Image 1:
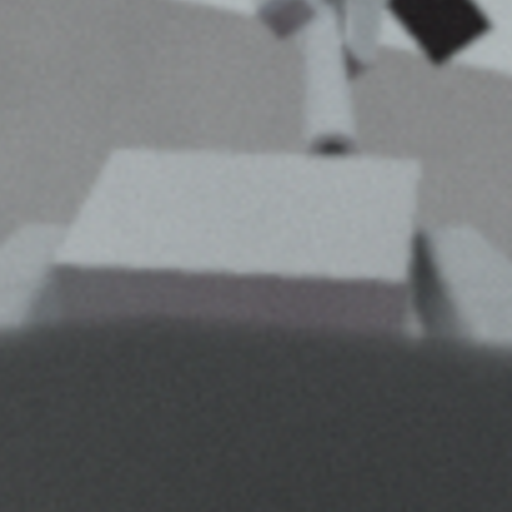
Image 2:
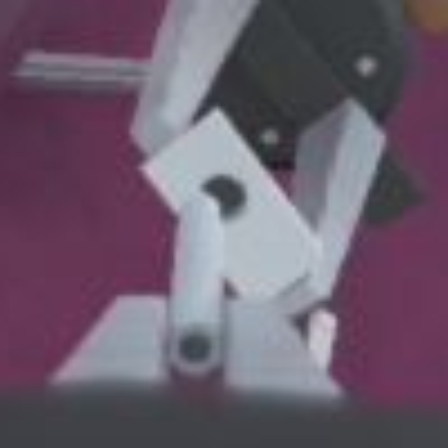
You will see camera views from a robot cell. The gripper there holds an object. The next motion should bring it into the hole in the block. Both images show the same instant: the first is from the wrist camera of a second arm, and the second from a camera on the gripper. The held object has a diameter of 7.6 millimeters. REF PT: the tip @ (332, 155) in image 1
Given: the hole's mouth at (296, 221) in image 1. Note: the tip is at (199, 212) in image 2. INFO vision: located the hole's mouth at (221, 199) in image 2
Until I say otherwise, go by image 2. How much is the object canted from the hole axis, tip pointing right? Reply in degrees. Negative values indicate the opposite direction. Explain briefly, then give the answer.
Tip at (199, 212)
50 mm back along its center line: (196, 307)
If it were straight, that would be at (184, 251)
The difference has a component of 11.2 px right
At about 6.97 px/mm, that's 11.2 / 6.97 = 1.6 mm
Its back end leans asin(1.6 / 50) = 2° that way, so its tip points left
So: -2
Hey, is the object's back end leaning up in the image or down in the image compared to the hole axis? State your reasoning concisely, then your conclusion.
Tip at (199, 212)
50 mm back along its center line: (196, 307)
If it were straight, that would be at (184, 251)
The difference has a component of 56.2 px down in the image
At about 6.87 px/mm, that's 56.2 / 6.87 = 8.2 mm
Its back end leans asin(8.2 / 50) = 9° that way, so its tip points up in the image
So: Down
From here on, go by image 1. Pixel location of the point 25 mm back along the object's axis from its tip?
(325, 94)
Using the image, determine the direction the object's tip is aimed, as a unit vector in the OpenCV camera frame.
[-0.01, 0.45, -0.89]
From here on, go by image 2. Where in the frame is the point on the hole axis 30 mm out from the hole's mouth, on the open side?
(217, 215)
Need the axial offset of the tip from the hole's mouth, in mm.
24.0
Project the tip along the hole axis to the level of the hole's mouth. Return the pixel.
(205, 199)
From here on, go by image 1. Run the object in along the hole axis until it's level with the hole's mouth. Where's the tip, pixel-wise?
(312, 240)
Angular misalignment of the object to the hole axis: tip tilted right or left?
Right
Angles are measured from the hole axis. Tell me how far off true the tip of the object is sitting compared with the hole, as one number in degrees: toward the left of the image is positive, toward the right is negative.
-7°
